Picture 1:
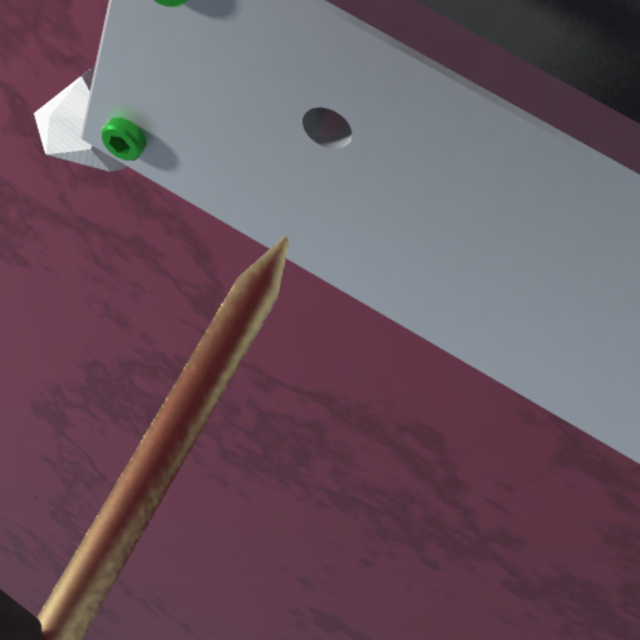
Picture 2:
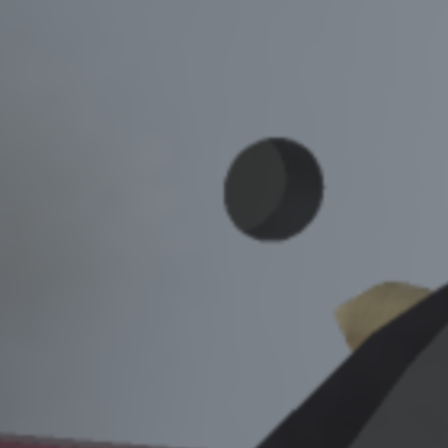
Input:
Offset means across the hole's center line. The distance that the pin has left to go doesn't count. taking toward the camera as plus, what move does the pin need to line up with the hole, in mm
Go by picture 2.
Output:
-1.7 mm
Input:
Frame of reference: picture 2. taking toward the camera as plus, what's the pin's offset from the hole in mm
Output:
+1.7 mm
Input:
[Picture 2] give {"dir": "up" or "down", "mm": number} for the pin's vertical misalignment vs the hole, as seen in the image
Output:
{"dir": "down", "mm": 4.5}
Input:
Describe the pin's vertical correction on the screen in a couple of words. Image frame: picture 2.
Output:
Move it up
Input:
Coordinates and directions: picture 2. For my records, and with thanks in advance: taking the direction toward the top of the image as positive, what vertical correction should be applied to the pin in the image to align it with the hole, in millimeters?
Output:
+4.5 mm
